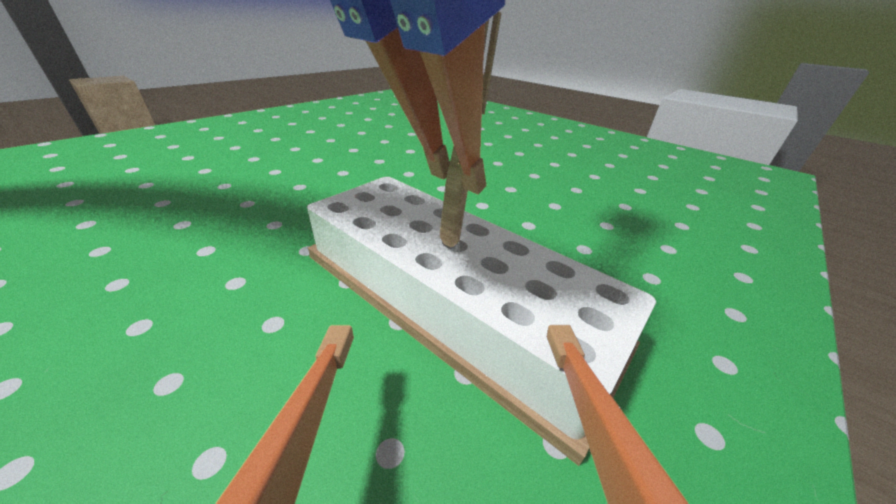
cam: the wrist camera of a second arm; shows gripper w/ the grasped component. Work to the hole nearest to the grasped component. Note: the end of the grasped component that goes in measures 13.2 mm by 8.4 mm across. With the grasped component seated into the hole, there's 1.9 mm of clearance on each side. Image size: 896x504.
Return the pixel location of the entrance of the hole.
(454, 244)

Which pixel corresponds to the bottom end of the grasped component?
(448, 243)

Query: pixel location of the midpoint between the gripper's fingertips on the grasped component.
(457, 179)

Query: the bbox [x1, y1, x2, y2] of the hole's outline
[442, 237, 467, 251]

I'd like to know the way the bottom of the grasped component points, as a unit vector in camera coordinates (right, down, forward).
[-0.12, 0.82, 0.56]

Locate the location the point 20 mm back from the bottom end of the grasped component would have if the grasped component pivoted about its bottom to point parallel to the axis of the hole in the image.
(450, 213)

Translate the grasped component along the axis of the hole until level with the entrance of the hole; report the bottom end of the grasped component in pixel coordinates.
(448, 250)

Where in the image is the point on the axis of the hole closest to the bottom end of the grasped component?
(455, 237)

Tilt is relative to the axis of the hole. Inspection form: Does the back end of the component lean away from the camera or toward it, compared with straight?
The back end leans 3° away from the camera.

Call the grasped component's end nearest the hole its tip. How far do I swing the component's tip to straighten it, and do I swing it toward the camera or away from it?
3°, away from the camera

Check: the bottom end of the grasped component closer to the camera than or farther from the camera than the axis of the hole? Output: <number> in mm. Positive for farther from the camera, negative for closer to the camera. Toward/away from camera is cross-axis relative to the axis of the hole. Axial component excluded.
-6.6

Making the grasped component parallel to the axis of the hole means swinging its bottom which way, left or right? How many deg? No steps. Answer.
4° right

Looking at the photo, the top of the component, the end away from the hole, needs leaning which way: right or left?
left

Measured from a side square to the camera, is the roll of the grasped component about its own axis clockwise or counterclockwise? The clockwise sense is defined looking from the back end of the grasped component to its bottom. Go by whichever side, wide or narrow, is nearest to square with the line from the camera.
clockwise

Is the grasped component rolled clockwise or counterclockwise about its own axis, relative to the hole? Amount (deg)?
1° counterclockwise

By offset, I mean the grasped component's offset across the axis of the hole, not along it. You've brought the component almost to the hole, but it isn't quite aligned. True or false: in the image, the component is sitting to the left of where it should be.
True

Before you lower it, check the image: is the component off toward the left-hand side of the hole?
Yes
